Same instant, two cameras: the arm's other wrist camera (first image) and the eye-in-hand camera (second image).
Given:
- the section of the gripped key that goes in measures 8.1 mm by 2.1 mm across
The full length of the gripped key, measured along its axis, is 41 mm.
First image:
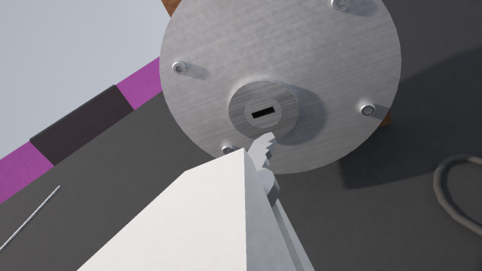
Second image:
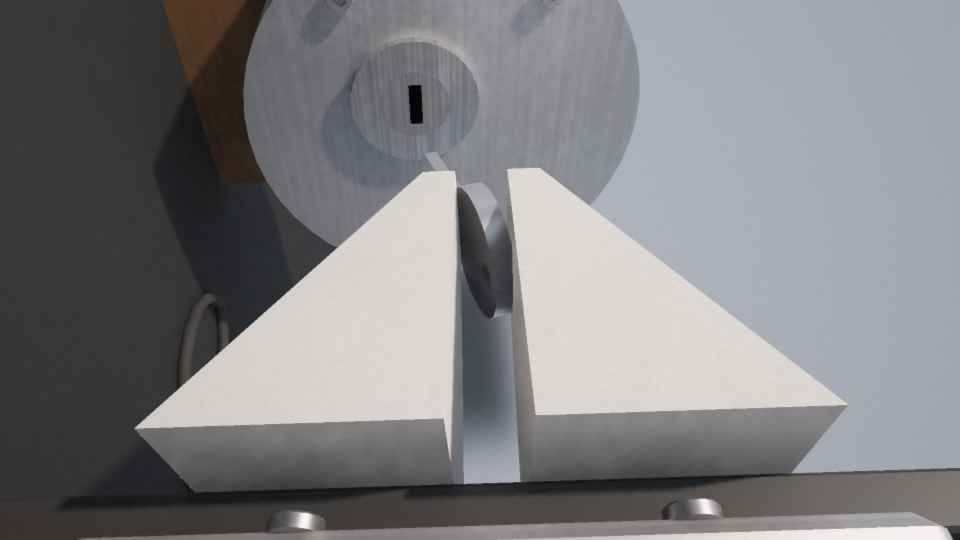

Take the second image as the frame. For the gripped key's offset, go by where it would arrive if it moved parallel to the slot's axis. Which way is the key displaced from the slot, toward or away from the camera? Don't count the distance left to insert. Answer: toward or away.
away
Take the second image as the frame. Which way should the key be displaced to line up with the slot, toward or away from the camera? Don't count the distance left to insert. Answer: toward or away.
toward
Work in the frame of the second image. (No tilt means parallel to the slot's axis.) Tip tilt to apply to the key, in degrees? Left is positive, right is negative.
-11°
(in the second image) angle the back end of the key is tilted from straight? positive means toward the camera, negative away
+8°
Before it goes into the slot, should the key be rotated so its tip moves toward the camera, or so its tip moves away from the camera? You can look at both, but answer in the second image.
It should be rotated so its tip moves toward the camera.
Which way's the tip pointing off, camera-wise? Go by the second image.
Away from the camera.
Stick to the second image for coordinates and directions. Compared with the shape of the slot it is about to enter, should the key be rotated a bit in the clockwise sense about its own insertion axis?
Yes
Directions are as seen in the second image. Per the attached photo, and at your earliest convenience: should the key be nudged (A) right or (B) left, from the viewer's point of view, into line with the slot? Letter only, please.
B
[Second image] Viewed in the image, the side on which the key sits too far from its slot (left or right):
Right
